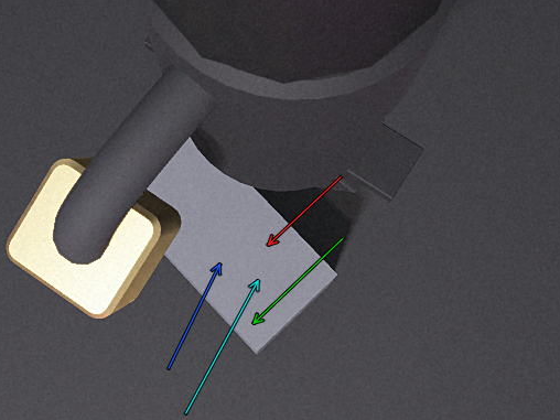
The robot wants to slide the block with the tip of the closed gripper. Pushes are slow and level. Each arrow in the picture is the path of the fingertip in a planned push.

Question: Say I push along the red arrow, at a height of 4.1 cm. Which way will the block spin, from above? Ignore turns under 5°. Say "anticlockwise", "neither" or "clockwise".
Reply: clockwise
